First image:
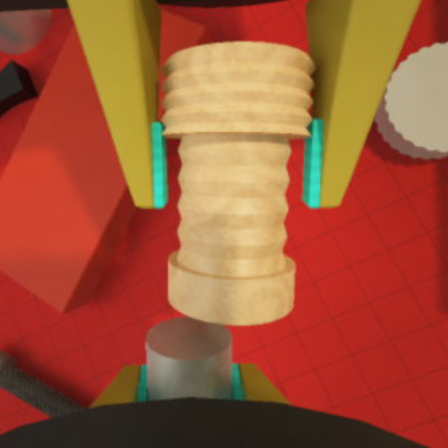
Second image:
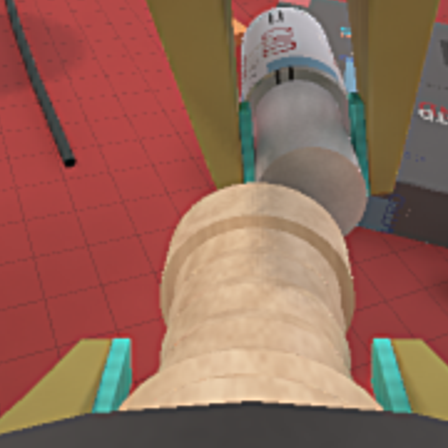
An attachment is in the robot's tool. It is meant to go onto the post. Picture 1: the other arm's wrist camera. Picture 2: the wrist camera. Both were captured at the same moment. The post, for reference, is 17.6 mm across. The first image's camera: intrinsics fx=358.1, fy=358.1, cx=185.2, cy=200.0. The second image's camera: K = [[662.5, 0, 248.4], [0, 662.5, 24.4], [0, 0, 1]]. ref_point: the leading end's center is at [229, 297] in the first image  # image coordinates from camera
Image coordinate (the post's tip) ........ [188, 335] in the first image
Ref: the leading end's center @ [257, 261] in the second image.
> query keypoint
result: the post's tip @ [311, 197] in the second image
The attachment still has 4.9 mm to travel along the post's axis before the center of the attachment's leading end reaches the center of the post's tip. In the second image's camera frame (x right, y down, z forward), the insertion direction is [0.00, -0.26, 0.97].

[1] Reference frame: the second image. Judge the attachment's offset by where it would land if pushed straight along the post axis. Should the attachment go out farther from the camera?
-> No
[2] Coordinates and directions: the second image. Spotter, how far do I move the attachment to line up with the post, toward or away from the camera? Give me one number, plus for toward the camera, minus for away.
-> +7.3 mm
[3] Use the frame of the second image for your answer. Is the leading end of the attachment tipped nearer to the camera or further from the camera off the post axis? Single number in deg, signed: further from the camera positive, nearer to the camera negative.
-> -1
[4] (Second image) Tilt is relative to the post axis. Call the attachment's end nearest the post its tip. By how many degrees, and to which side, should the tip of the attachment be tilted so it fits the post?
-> 2° to the left
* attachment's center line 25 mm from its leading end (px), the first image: [232, 186]
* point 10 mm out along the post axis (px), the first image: [188, 289]
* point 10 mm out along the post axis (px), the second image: [317, 233]
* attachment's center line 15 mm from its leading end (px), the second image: [256, 331]
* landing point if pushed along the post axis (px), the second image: [257, 243]
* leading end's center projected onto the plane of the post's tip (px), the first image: [229, 318]
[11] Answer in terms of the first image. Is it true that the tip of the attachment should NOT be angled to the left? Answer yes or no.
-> yes
